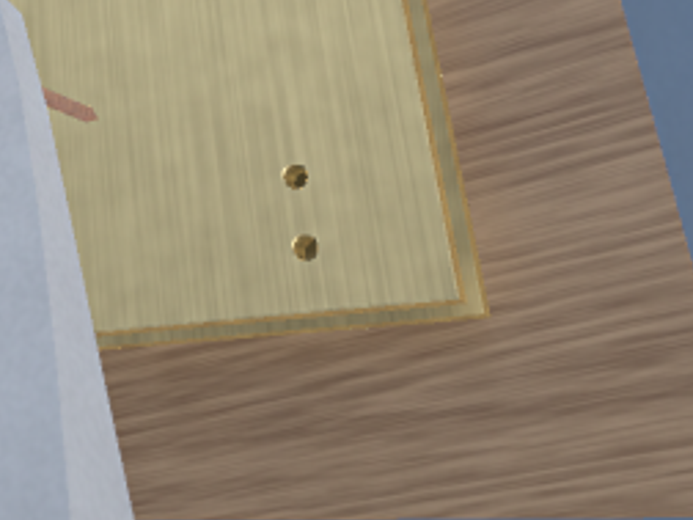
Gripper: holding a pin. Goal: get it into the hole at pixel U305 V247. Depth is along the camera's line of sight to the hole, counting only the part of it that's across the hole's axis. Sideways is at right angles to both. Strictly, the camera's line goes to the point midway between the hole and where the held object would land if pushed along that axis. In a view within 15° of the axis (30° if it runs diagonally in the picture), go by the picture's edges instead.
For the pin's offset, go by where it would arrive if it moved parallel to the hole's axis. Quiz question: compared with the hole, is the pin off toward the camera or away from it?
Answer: Away from it
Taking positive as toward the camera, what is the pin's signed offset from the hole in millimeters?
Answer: -5.2 mm
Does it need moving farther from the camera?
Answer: No.
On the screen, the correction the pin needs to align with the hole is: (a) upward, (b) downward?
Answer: (b) downward
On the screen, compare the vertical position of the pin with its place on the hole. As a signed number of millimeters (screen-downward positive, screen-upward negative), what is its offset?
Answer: -2.6 mm
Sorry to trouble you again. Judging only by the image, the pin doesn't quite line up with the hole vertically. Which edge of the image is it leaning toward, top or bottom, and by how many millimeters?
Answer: Top, 2.6 mm
